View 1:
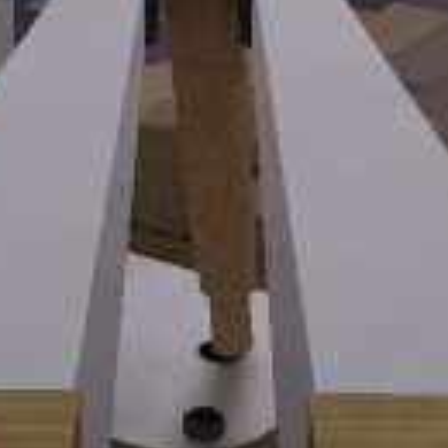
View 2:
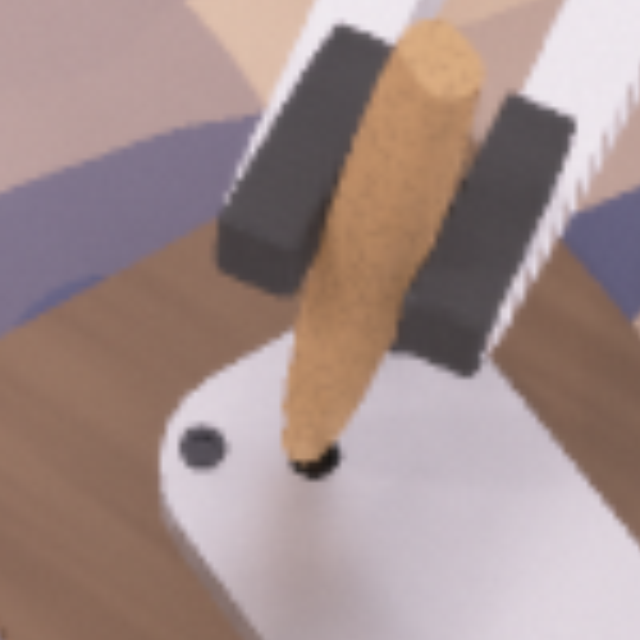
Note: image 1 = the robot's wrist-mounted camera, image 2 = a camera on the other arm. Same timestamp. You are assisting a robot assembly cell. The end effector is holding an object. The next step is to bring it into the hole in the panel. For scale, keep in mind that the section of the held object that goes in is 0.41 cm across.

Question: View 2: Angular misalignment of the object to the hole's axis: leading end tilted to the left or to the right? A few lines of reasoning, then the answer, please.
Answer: Leading end at [303, 440]
50 mm back along its center line: [399, 175]
If it were straight, that would be at [354, 101]
The difference has a component of 55.7 px to the right
At about 15.29 px/mm, that's 55.7 / 15.29 = 3.6 mm
Its upper end leans asin(3.6 / 50) = 4° that way, so its leading end points to the left
=> left
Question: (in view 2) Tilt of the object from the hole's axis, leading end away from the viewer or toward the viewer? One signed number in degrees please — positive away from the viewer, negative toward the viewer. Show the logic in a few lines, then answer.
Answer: If it were straight, the object would be seen about 27° from end-on
It's seen about 21° from end-on
Its upper end leans 27 - 21 = 6° toward the viewer, so its leading end points away from the viewer
=> 6
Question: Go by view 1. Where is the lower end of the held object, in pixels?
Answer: [233, 347]
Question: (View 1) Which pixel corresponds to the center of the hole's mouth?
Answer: [220, 351]
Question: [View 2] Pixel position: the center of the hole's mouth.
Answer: [314, 454]
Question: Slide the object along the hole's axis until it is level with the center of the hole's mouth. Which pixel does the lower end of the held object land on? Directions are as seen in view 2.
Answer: [303, 444]
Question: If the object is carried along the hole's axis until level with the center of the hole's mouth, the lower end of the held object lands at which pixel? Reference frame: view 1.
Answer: [233, 353]
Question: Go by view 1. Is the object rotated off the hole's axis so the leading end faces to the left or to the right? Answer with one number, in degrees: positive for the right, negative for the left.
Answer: 6
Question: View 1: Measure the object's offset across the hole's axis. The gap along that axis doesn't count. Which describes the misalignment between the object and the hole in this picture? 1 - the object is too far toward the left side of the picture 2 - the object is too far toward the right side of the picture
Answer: 2
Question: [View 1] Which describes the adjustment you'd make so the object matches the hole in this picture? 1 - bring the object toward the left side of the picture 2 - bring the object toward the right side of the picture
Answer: 1
